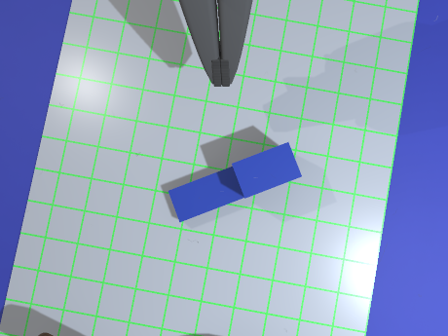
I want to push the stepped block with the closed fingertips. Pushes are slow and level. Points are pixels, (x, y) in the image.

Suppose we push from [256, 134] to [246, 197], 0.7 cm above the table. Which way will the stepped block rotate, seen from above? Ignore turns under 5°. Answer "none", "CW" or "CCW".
CW
